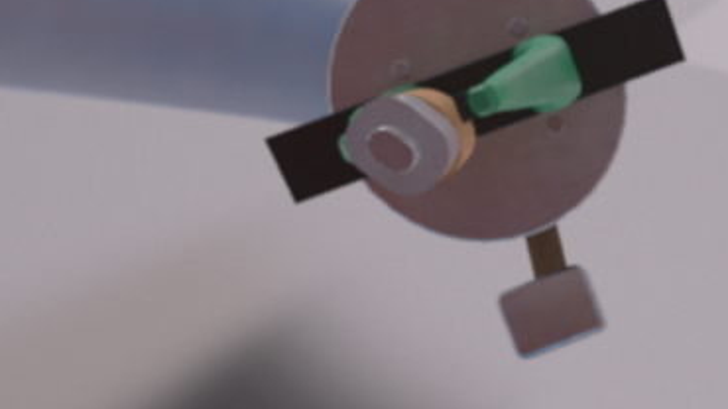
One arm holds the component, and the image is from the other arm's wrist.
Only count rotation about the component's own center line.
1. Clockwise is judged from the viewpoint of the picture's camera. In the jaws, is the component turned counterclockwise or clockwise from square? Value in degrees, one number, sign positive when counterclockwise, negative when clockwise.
31
